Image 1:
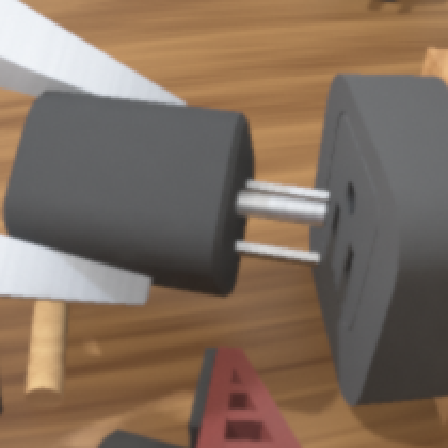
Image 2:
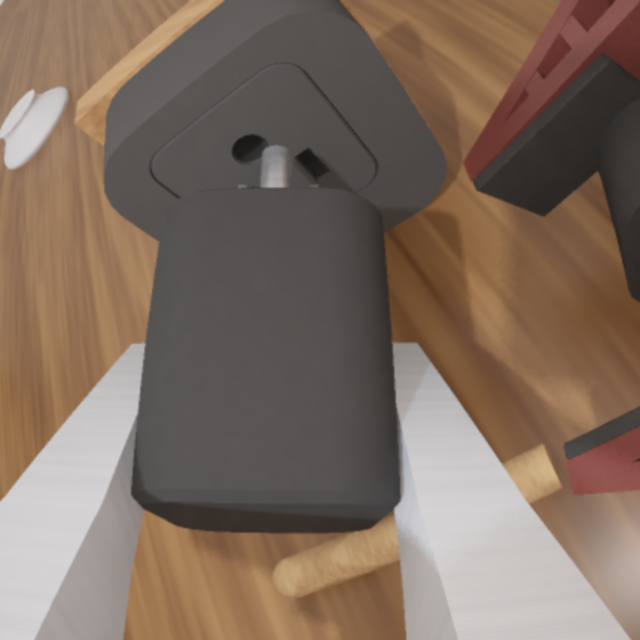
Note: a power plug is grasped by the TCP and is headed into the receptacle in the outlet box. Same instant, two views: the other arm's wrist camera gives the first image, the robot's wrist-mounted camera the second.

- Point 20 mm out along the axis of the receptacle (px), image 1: (244, 225)
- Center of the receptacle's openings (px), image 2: (269, 168)
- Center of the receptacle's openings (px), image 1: (345, 221)
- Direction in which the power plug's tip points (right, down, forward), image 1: [0.98, 0.15, -0.12]

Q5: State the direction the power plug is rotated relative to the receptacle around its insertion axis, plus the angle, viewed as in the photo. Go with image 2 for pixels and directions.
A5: clockwise, 33°

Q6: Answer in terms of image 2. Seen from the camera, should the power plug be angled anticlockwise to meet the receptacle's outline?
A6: Yes

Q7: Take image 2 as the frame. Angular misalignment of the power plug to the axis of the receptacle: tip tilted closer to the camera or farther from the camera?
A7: Closer
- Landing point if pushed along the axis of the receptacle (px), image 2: (272, 161)

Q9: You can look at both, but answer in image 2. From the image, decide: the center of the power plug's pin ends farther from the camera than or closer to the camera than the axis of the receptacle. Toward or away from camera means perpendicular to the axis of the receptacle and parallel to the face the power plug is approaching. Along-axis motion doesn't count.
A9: Closer
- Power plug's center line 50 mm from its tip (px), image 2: (270, 464)
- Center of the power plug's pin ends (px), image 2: (277, 175)
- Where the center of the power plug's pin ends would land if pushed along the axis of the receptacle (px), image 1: (348, 222)

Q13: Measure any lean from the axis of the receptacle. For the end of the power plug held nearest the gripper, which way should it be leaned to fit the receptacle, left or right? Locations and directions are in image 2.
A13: right

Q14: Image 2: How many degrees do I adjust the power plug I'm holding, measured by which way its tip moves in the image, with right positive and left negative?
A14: -15°
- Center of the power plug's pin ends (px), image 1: (325, 223)
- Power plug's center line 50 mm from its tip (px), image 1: (80, 187)
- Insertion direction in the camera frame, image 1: [0.99, -0.03, 0.12]
